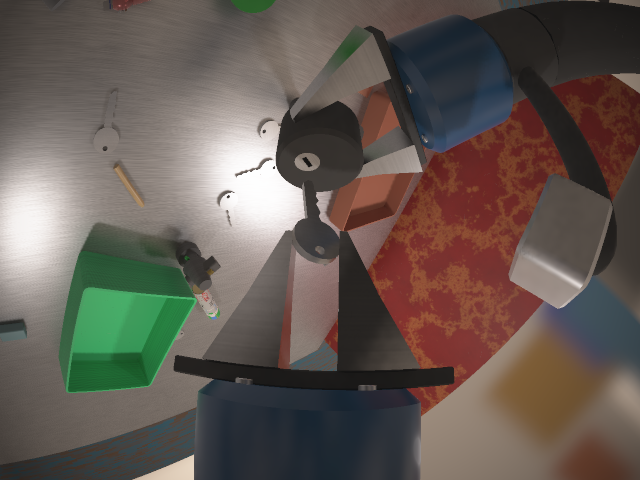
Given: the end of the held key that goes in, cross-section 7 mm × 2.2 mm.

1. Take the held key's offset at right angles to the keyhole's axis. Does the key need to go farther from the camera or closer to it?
Farther from the camera, by 1.2 mm.
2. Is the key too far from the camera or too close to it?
Too close to the camera, by 1.2 mm.
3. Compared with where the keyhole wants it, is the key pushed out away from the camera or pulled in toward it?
Pulled in
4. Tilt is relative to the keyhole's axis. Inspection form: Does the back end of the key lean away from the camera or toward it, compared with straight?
The back end leans 10° toward the camera.
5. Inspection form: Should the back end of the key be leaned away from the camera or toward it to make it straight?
The back end should be leaned 10° away from the camera.
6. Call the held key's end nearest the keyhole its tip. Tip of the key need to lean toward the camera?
Yes
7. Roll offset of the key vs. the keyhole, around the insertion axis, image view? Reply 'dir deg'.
ccw 36
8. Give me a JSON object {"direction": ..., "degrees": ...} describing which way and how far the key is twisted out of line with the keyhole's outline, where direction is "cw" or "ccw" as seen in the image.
{"direction": "ccw", "degrees": 36}
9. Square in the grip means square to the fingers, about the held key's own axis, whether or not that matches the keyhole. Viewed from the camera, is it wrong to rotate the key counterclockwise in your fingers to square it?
No
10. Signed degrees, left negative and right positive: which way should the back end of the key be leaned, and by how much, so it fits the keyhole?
-6°
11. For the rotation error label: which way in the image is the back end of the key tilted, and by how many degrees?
Right, 6°
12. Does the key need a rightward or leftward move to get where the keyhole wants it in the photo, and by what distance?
Leftward, 1.3 mm
